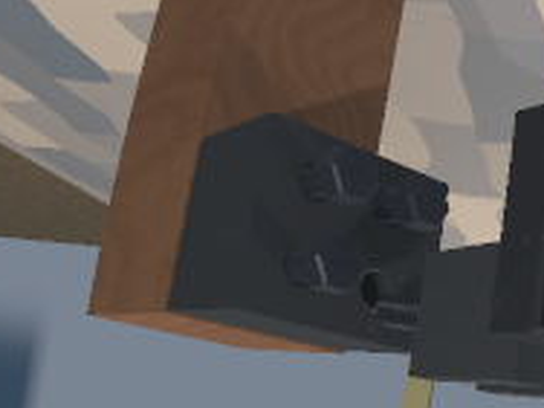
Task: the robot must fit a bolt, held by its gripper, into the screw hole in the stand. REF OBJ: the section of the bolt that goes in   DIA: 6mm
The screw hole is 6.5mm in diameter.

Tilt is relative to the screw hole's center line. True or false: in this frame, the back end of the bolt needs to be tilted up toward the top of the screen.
True
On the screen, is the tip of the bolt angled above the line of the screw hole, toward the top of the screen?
Yes
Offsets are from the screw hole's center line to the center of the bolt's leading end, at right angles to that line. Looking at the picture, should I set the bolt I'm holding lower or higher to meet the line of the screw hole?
higher
